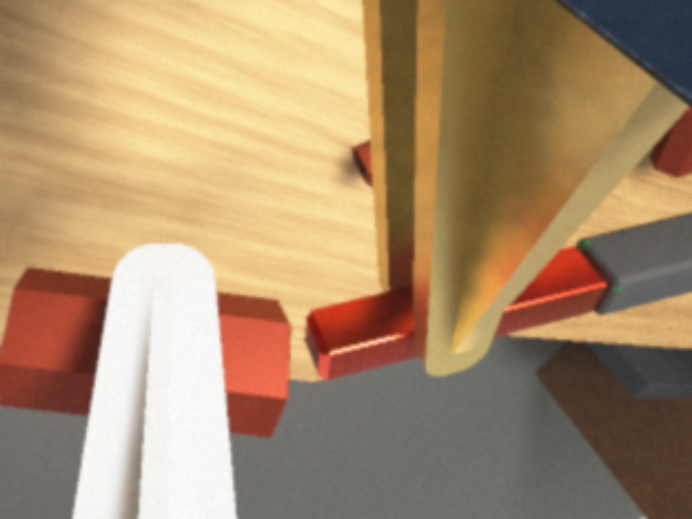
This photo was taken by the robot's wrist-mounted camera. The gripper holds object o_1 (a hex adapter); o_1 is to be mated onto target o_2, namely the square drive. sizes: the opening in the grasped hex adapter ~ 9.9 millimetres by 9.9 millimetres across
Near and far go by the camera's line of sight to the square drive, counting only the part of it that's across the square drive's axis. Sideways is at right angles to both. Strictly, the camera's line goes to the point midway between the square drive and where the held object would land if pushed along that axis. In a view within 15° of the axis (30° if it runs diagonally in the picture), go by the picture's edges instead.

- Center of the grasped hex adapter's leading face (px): (276, 366)
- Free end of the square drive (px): (311, 346)
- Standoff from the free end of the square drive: 7.3 mm
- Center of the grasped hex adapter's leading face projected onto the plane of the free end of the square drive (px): (315, 356)
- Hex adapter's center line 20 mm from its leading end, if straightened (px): (164, 394)

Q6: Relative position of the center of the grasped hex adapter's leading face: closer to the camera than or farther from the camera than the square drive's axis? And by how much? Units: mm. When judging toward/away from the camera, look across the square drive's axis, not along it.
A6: 0.9 mm closer

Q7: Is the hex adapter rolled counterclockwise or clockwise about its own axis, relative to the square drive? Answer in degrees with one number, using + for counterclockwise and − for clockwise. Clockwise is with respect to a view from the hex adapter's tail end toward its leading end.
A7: 5
